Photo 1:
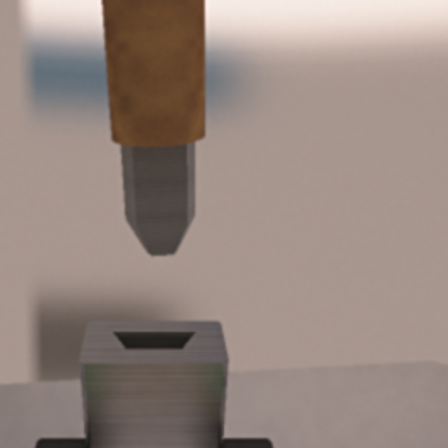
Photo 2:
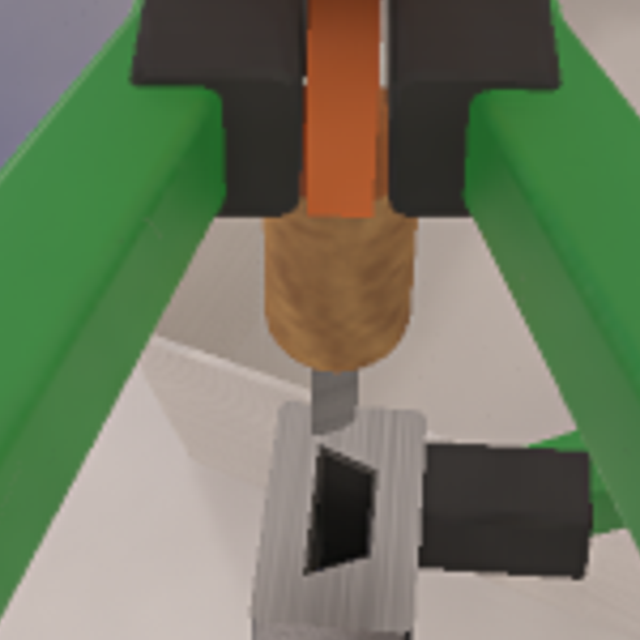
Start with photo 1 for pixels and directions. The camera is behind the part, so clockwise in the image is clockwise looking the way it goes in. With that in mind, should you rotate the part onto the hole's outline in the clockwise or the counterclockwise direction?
Rotate it in the clockwise direction.
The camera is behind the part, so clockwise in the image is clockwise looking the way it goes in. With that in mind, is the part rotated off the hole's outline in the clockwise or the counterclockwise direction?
It's rotated off in the counterclockwise direction.
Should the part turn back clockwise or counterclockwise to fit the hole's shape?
clockwise
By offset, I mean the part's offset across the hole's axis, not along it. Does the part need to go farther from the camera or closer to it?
Closer to the camera, by 1.1 mm.
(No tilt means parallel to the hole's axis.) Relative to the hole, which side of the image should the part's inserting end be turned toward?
Left
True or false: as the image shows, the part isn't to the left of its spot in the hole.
True
